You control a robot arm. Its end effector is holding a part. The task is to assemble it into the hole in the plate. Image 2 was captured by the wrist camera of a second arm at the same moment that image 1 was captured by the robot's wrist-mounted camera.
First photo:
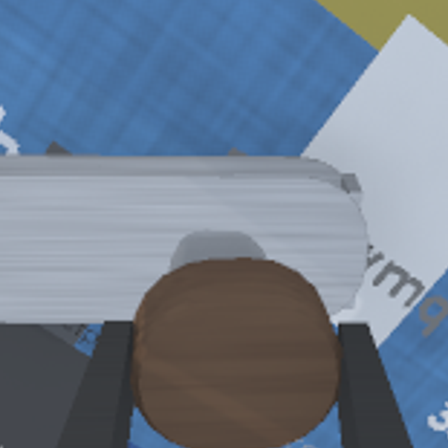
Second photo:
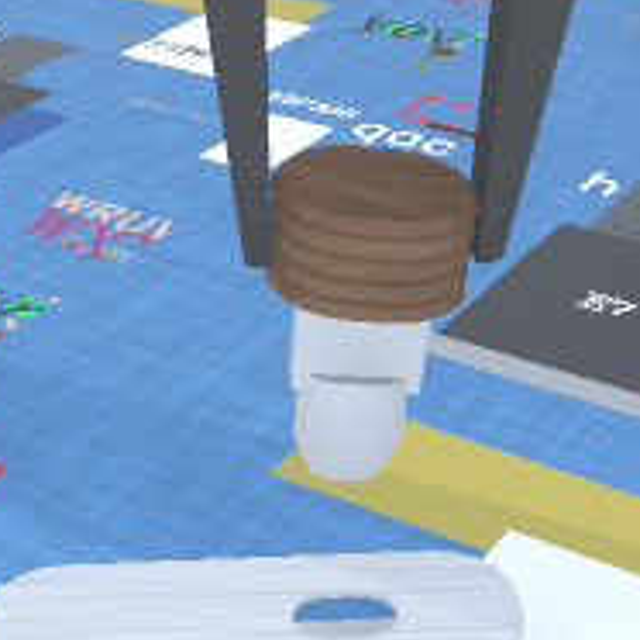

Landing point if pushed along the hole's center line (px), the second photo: [342, 580]
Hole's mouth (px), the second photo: [345, 614]
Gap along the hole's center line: 26 mm
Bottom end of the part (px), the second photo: [343, 465]
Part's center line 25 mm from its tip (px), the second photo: [358, 337]

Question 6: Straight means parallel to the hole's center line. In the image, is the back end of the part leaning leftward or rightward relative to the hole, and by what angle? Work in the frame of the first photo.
Rightward, 5.1°

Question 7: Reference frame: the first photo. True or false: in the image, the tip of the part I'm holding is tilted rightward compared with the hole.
False
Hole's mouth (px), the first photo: [218, 260]
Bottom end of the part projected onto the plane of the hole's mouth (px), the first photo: [219, 217]
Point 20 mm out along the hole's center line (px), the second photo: [346, 526]

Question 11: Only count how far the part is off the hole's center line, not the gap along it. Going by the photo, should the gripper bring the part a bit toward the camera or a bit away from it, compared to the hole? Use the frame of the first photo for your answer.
A bit away from the camera, 10 mm.

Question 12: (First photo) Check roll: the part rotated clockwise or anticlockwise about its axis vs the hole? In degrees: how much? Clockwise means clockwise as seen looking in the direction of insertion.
0.0 degrees
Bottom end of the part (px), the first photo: [216, 257]

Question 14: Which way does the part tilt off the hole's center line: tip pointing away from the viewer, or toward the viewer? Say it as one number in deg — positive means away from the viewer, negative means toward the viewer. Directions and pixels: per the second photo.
1.1

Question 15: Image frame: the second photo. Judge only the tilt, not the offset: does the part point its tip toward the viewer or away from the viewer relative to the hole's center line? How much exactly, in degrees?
1.1 degrees away
